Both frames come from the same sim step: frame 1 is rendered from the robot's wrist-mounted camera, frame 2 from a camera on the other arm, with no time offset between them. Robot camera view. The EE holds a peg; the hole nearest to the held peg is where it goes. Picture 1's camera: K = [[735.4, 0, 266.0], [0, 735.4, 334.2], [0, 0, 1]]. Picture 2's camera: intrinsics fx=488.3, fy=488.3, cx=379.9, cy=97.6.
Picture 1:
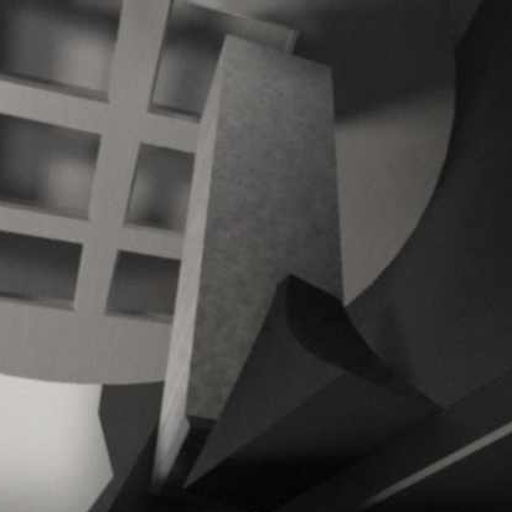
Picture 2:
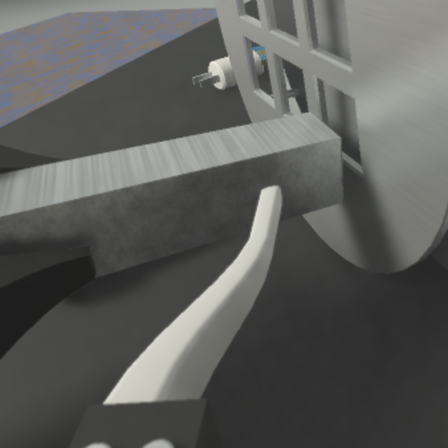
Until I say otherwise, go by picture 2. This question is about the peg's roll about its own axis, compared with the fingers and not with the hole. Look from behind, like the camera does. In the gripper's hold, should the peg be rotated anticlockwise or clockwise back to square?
It should be rotated clockwise by 17.3 degrees.

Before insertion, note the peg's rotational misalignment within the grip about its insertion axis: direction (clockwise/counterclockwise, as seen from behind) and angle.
Counterclockwise, 17.3°

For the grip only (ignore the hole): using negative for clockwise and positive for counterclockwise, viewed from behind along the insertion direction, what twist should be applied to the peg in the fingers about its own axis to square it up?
-17.3°

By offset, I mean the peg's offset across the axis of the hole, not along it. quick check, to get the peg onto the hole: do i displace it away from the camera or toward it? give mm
toward the camera, 5.5 mm

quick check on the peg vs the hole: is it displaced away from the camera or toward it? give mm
away from the camera, 5.5 mm

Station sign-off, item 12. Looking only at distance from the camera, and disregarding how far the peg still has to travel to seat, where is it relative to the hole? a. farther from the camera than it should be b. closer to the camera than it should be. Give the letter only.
a

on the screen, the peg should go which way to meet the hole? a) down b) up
b

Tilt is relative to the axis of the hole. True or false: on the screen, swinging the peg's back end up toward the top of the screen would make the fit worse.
True

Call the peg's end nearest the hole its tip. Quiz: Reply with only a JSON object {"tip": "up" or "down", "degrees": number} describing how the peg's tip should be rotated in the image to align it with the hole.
{"tip": "up", "degrees": 6.1}
